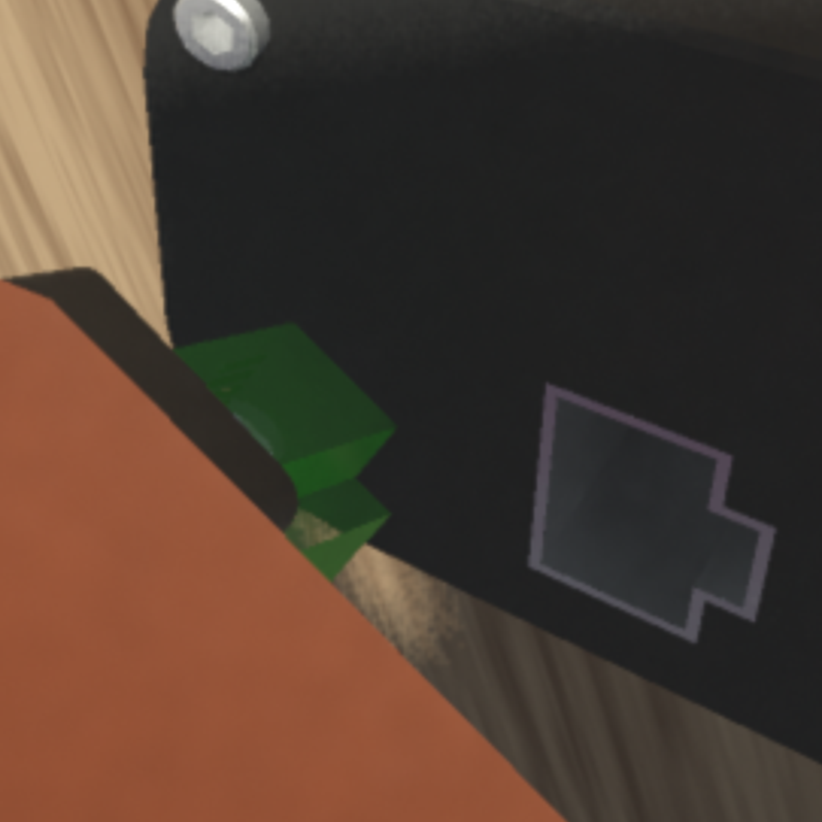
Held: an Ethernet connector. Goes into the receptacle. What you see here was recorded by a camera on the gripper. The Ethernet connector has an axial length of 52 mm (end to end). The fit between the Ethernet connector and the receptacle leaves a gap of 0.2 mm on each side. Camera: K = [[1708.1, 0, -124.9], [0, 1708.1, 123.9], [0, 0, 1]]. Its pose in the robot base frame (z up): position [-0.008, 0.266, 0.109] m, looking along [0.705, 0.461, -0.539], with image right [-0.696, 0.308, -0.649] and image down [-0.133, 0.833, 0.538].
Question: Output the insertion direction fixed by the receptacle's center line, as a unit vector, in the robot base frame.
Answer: [0.00, 0.00, -1.00]
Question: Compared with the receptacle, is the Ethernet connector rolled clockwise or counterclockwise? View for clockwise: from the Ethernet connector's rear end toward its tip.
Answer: Clockwise
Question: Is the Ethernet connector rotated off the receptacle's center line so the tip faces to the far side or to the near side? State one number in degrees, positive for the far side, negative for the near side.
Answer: 28
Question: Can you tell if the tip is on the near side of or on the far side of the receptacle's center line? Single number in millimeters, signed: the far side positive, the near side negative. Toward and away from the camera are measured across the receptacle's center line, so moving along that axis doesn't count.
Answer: 0
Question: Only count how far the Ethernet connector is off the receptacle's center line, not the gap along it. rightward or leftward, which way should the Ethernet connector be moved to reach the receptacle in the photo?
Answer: rightward
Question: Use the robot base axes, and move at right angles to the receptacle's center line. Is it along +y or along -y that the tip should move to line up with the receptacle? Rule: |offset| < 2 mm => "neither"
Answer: +y
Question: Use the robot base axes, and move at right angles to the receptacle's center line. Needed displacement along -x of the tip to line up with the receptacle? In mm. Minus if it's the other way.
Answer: 12
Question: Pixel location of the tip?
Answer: [276, 460]
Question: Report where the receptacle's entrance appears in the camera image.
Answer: [622, 514]
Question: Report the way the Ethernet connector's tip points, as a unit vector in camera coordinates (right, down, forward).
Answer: [0.69, -0.03, 0.72]
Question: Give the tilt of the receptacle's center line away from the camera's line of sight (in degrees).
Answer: 51 degrees
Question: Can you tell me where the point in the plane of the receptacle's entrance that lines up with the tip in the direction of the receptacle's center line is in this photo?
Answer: [371, 342]
